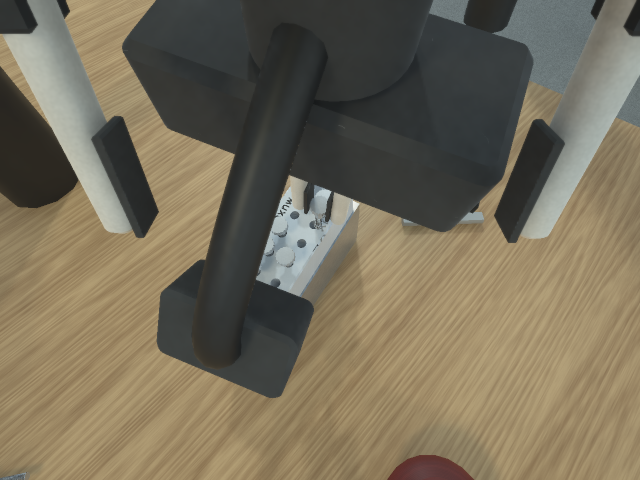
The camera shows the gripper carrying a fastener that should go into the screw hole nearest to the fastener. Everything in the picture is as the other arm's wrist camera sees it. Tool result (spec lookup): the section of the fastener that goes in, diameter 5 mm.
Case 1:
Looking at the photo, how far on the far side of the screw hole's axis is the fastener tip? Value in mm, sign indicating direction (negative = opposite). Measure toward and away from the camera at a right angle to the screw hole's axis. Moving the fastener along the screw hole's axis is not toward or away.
-2.1

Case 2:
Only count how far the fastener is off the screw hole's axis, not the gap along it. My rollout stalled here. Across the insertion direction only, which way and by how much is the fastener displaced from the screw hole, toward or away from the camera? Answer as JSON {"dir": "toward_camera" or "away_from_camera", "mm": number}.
{"dir": "toward_camera", "mm": 2.1}

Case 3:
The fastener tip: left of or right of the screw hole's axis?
right

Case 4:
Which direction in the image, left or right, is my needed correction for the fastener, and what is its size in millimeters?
Left, 2.6 mm

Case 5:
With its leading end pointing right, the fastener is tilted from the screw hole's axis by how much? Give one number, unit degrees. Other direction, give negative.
-7

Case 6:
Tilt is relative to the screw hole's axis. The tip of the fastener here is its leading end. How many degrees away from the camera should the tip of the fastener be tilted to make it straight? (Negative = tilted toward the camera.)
-6°

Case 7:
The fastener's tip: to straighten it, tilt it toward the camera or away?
Toward, by 6°.
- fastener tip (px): (318, 226)
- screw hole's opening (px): (313, 224)
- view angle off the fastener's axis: 22°
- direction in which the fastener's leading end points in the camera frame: [-0.03, 0.34, 0.94]
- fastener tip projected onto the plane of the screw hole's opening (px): (318, 226)
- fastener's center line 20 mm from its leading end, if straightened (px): (314, 212)
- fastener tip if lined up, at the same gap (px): (313, 224)
